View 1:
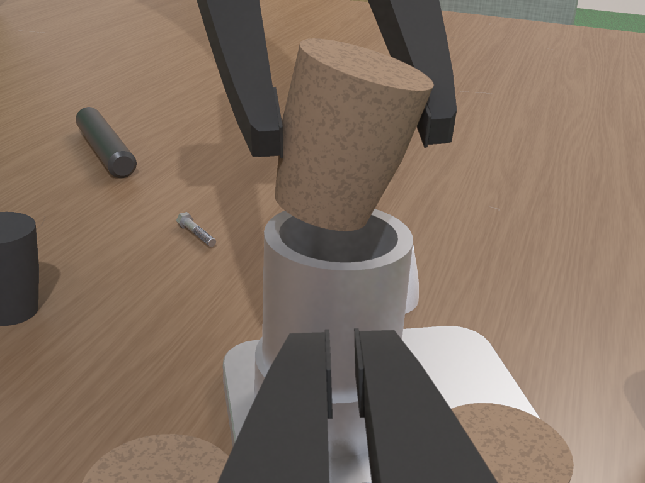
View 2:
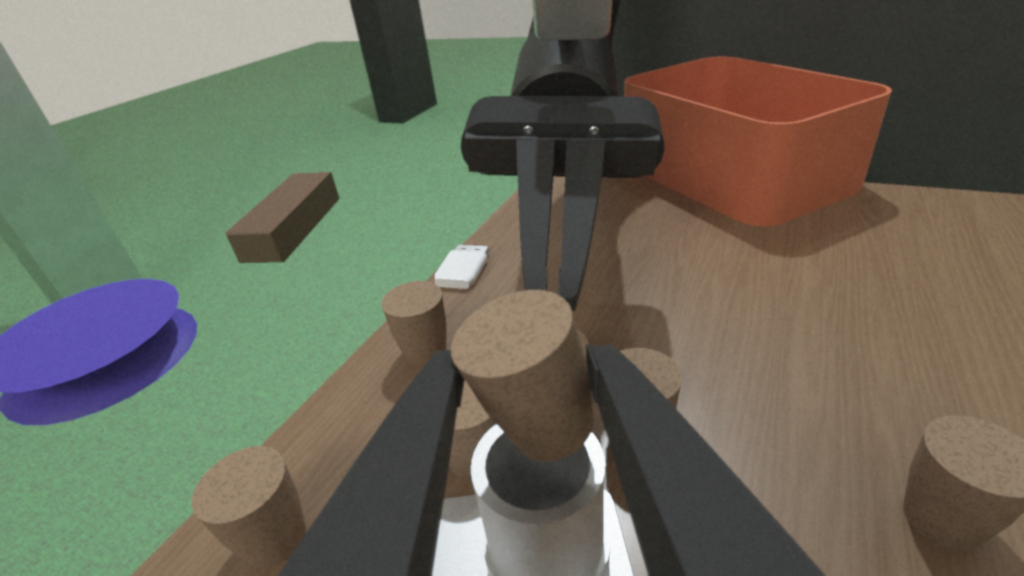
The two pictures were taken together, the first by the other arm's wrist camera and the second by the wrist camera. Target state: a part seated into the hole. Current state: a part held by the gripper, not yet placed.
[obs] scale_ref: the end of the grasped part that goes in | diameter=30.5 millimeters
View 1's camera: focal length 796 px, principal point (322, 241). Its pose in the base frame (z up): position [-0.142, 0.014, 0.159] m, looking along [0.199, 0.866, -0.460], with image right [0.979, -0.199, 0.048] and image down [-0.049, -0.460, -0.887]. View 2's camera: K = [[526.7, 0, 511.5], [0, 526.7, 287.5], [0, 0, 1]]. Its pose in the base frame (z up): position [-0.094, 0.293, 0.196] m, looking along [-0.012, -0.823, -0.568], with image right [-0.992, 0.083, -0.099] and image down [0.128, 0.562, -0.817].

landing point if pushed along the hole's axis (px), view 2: (555, 447)
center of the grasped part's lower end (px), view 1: (321, 206)
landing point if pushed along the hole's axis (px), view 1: (319, 241)
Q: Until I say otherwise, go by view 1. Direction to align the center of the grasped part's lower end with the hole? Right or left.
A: right
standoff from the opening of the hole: 10 mm
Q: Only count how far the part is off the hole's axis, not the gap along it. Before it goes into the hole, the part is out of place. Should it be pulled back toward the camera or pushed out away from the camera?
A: Pushed out
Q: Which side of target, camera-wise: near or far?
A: Near.
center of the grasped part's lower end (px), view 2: (553, 425)
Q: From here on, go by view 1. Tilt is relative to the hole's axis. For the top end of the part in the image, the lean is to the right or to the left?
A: right
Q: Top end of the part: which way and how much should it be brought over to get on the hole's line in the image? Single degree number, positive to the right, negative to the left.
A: -14°
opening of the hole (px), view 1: (338, 233)
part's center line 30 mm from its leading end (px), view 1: (357, 95)
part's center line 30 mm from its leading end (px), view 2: (520, 352)
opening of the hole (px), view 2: (537, 461)
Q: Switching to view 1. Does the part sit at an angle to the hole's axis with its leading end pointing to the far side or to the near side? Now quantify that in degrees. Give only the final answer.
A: near side, 1 deg
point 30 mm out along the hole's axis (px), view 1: (345, 124)
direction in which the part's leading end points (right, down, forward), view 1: [-0.28, 0.86, 0.43]
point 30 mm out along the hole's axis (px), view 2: (528, 389)
